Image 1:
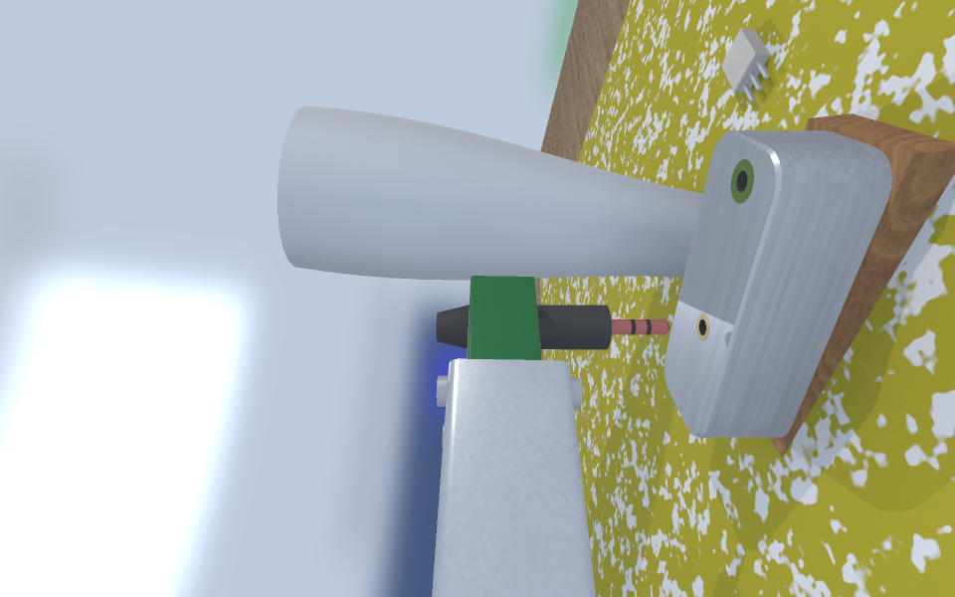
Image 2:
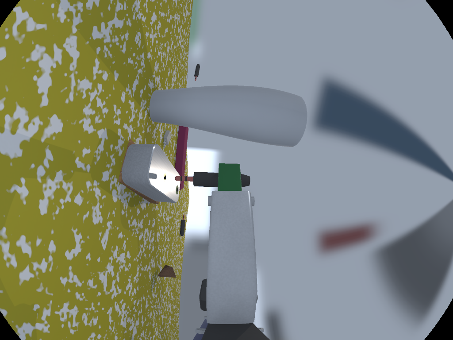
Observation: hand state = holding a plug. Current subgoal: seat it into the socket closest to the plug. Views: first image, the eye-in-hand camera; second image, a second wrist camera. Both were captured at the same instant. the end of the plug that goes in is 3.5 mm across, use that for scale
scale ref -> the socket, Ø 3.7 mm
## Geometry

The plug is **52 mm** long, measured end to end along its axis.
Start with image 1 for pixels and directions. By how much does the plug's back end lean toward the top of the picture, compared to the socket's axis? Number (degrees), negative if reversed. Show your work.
Tip at (667, 327)
50 mm back along its center line: (447, 327)
If it were straight, that would be at (447, 327)
The difference has a component of 0.0 px toward the bottom of the picture
At about 4.42 px/mm, that's 0.0 / 4.42 = 0.0 mm
Its back end leans asin(0.0 / 50) = 0° that way
=> 0

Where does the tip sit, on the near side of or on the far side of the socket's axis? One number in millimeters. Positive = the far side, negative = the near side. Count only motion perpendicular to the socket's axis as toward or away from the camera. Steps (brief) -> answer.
Image 1: tip at (667, 327), socket at (702, 327)
Image 2: tip at (175, 178), socket at (165, 177)
Let g be the gap along the axis, d the offset away from image 1's camera, and s the offset downward in image 1
s ≈ 0.0 mm
In image 1 it looks 7.4 mm out along the axis: 0.91 g + 0.41 d = 7.4
In image 2 it looks 0.1 mm across the axis (down is positive): -0.96 d + 0.26 s = 0.1
Solving: g = 8.2 mm, d = -0.1 mm
=> -0.1

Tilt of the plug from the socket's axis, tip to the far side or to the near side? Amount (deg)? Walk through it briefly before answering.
If it were straight, the plug would be seen about 69° from end-on
It's seen about 69° from end-on
Its back end leans 69 - 69 = 0°
=> 0°
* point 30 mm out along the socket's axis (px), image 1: (571, 327)
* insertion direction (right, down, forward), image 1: [1.00, 0.00, 0.01]
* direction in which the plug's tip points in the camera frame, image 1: [1.00, 0.00, 0.01]
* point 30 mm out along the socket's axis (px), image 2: (205, 179)
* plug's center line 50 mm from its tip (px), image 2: (246, 180)
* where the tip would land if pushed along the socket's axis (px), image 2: (165, 177)
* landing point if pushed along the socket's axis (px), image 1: (702, 327)
